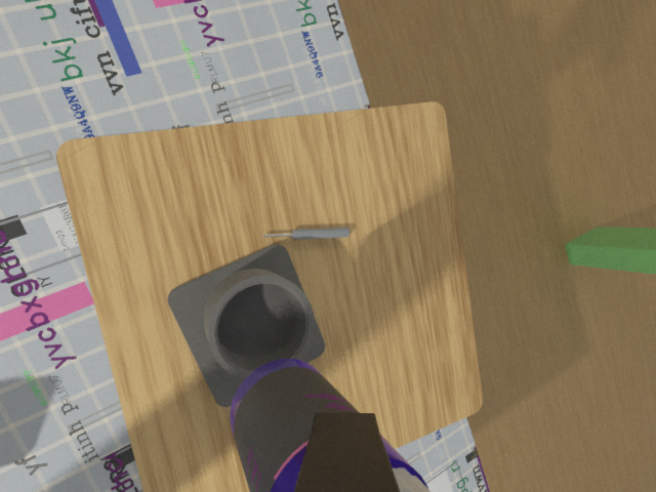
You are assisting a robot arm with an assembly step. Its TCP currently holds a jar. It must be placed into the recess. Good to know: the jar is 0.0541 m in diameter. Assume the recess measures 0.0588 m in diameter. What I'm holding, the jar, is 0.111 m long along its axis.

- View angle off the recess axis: 20°
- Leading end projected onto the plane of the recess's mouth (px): [259, 371]
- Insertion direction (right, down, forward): [-0.37, -0.06, 0.93]
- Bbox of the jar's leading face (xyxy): [233, 361, 324, 453]
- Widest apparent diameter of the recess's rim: 92 px
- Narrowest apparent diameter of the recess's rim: 84 px
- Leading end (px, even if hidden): [281, 407]
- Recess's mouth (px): [264, 328]
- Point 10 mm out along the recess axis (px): [267, 332]
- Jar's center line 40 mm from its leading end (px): [304, 446]
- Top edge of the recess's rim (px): [263, 284]
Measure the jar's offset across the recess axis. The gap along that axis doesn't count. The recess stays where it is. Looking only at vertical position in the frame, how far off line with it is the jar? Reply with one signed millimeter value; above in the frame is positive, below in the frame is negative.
-28.1 mm
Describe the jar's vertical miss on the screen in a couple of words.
Too far down
